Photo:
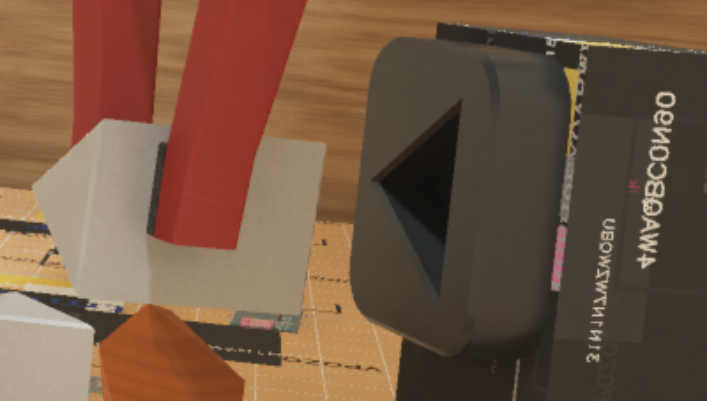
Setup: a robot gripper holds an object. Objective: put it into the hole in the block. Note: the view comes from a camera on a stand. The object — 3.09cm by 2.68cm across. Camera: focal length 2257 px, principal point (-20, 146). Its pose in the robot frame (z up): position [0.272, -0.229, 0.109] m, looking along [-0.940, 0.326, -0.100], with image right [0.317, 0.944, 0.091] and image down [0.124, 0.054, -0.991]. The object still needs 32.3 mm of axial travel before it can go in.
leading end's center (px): (291, 221)
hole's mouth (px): (422, 196)
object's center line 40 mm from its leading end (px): (90, 202)
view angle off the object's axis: 60 degrees
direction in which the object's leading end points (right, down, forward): [0.93, 0.10, 0.37]
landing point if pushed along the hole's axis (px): (453, 231)
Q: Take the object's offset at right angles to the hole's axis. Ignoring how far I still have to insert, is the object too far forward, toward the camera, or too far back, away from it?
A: It's too far forward.
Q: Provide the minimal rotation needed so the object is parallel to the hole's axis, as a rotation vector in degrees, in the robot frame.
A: [3, 0, -6]
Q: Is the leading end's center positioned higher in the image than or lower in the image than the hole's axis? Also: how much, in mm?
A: lower, 6 mm
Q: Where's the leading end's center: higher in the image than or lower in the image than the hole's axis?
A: lower
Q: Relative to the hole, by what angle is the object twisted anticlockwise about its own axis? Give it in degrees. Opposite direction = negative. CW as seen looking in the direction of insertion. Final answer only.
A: 0
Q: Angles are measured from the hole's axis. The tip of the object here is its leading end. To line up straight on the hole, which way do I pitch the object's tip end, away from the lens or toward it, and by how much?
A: Toward the lens, 6°
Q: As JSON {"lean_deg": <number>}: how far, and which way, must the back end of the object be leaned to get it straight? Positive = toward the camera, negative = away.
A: {"lean_deg": -6}
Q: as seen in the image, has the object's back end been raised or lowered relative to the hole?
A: it's been raised.
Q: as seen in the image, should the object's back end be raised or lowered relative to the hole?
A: it should be lowered.
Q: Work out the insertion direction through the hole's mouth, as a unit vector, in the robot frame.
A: [0.06, 1.00, 0.00]
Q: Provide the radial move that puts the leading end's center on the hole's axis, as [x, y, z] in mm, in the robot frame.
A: [-14.2, 0.9, 4.3]
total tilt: 6 degrees
